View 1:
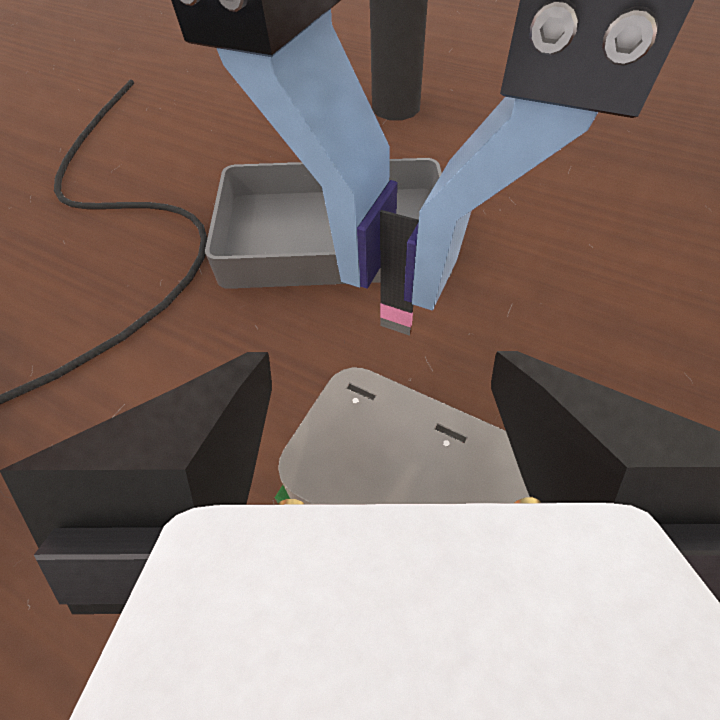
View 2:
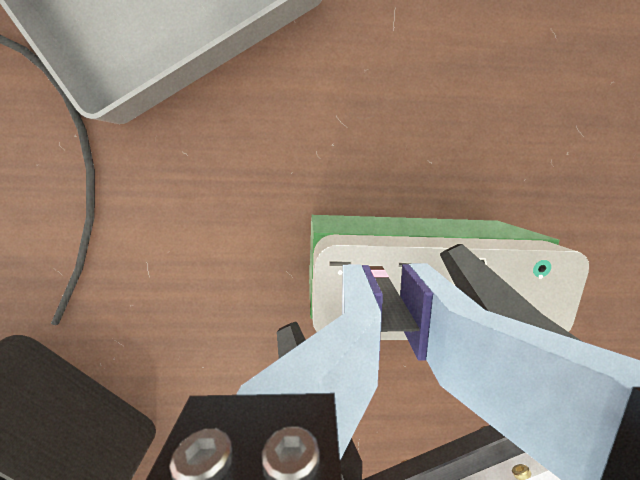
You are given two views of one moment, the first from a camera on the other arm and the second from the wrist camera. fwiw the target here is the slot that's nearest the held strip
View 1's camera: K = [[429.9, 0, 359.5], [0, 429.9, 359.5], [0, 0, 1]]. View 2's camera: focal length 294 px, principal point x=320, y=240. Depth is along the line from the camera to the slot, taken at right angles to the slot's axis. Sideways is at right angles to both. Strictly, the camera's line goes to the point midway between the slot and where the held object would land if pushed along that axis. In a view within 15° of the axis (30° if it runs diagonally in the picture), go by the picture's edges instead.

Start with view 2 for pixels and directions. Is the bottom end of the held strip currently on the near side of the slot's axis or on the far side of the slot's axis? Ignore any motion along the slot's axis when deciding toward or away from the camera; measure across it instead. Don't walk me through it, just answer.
Near side
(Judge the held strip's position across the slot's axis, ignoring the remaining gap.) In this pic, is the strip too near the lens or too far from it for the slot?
Too near
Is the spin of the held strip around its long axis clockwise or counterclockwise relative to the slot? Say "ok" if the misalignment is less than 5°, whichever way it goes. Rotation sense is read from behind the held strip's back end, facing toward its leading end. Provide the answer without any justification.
ok
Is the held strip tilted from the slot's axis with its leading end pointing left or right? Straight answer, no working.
Right
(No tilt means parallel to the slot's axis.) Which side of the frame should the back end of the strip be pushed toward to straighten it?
Right
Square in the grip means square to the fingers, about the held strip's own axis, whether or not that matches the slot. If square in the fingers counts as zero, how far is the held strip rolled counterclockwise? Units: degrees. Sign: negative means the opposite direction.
0
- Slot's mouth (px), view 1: x=361, y=391
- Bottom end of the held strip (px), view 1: x=395, y=329
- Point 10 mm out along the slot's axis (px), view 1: x=361, y=376
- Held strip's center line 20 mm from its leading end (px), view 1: x=397, y=282
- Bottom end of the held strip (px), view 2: x=369, y=267
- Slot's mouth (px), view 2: x=340, y=264
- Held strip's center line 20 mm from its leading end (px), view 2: x=381, y=291
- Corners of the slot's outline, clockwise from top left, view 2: x=329, y=261, x=351, y=262, x=351, y=266, x=329, y=266
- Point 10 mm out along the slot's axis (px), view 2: x=343, y=271
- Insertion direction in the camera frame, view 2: [-0.05, -0.26, 0.96]
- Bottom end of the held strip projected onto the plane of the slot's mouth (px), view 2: x=356, y=245
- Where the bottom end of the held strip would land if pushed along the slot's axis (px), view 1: x=390, y=379
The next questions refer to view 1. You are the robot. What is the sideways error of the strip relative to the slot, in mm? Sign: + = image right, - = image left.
+10 mm
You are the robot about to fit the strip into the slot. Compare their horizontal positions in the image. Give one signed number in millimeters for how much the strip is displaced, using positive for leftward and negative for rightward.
-10 mm
